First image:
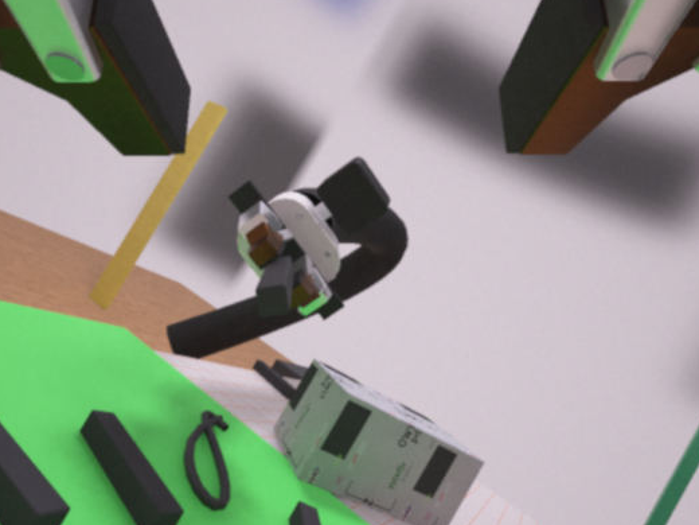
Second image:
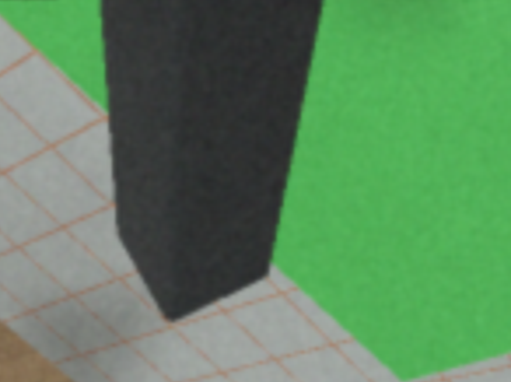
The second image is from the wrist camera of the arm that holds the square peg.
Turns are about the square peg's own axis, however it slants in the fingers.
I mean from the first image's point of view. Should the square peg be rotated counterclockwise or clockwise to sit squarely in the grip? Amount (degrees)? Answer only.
28° counterclockwise
